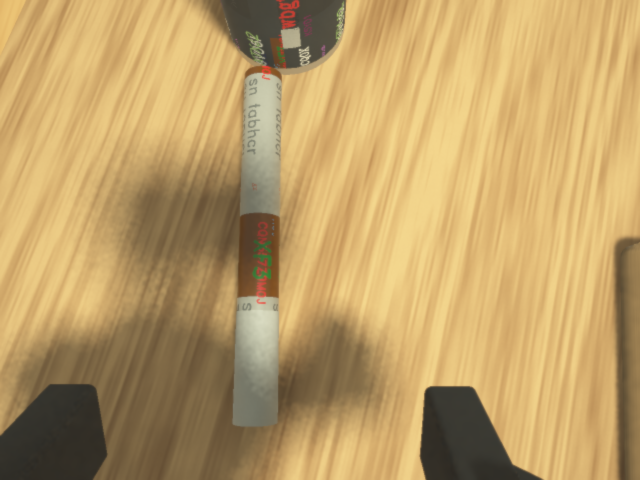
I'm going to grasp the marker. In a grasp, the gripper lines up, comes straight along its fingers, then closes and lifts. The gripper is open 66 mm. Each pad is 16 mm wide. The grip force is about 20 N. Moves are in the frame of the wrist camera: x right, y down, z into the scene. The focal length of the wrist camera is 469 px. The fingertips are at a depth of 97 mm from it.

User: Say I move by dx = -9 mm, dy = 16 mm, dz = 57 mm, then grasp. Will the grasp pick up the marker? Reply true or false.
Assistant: false

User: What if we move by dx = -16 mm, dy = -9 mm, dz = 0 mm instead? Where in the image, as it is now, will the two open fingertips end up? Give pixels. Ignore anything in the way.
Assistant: (27, 379) and (344, 381)

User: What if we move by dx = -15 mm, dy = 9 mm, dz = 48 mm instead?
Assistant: (125, 390) and (338, 391)
